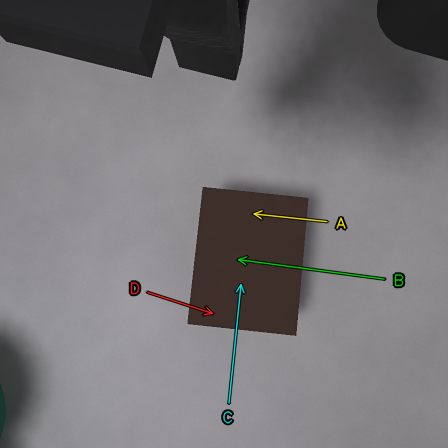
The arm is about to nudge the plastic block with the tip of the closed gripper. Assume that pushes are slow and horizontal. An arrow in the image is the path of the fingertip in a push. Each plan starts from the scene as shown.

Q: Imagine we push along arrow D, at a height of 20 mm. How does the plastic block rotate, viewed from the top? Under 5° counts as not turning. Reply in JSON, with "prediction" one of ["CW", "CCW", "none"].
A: {"prediction": "CCW"}

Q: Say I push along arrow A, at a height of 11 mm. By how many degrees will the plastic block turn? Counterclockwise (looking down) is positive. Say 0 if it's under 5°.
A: 36

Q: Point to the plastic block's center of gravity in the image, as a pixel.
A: (246, 261)
